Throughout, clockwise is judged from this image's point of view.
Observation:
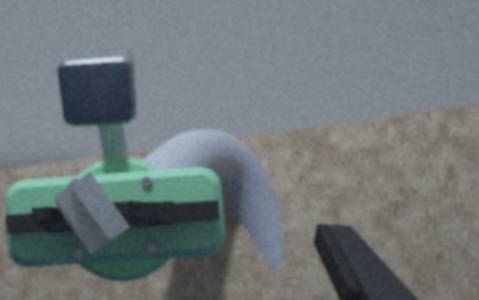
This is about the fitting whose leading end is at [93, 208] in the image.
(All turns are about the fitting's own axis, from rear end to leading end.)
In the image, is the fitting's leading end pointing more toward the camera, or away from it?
toward
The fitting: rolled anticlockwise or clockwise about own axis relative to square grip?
anticlockwise
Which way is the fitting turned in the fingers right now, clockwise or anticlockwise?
anticlockwise
